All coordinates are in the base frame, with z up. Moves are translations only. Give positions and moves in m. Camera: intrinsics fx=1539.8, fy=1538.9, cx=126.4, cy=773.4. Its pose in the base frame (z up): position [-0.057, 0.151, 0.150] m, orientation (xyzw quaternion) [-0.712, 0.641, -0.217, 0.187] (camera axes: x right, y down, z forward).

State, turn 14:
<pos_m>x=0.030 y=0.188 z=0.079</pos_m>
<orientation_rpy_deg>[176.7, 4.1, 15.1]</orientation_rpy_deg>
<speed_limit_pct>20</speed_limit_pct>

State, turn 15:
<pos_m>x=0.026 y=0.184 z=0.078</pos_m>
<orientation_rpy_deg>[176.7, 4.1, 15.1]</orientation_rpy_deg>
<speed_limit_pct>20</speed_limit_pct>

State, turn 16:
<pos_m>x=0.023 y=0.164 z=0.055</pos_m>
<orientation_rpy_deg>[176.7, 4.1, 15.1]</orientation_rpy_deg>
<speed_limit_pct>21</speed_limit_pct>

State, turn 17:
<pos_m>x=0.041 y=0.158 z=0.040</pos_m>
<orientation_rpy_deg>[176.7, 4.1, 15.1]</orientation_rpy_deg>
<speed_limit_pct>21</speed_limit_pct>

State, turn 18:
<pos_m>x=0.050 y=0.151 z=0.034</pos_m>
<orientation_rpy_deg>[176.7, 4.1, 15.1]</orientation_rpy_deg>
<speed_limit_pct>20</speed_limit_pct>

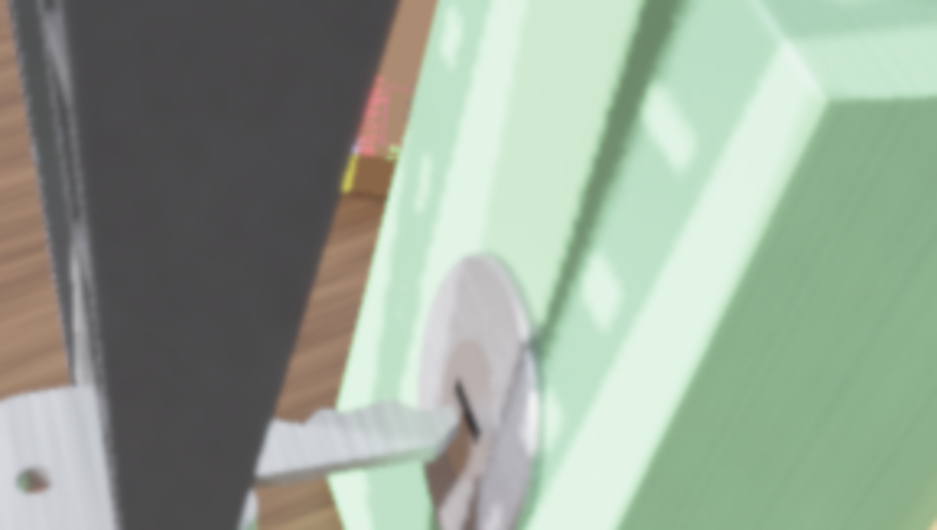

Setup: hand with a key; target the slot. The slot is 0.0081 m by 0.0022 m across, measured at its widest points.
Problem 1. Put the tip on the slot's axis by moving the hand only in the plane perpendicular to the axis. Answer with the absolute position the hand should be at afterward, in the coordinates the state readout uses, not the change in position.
x=0.050 y=0.151 z=0.035

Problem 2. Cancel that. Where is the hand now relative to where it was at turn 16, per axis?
x=0.027 y=-0.013 z=-0.021

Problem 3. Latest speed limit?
20%
